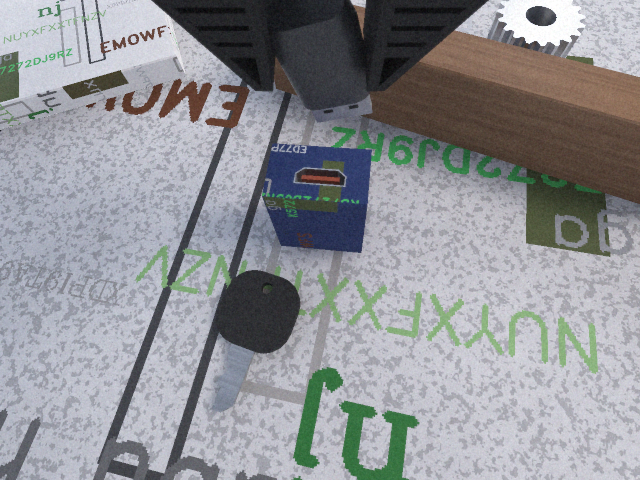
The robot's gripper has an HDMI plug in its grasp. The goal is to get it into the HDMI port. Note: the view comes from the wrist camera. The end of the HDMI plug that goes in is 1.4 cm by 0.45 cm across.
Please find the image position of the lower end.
(344,110)

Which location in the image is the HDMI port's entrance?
(320,176)

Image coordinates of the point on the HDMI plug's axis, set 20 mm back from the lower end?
(323,56)

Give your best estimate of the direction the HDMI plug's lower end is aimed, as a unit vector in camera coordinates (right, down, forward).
[0.27, 0.23, 0.93]

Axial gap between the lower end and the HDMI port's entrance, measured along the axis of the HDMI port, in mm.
19.1 mm

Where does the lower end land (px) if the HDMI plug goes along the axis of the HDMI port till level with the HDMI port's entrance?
(343,156)

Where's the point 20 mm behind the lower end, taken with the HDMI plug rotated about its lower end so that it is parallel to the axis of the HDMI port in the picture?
(344,41)

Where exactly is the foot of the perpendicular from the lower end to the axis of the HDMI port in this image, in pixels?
(316,134)

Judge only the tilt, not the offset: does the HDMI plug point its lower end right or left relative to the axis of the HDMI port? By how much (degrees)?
12.9° right

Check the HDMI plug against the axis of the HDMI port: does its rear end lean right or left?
left

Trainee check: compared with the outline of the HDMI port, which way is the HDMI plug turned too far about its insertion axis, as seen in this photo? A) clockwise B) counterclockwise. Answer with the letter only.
B

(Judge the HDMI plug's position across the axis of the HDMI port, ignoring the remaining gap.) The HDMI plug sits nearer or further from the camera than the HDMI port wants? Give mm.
Further, 6.8 mm.

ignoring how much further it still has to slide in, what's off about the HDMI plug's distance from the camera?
it's too far

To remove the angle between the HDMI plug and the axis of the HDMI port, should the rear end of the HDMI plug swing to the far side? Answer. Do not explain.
yes

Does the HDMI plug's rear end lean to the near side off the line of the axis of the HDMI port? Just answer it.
yes

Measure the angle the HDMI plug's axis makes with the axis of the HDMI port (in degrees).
15.6
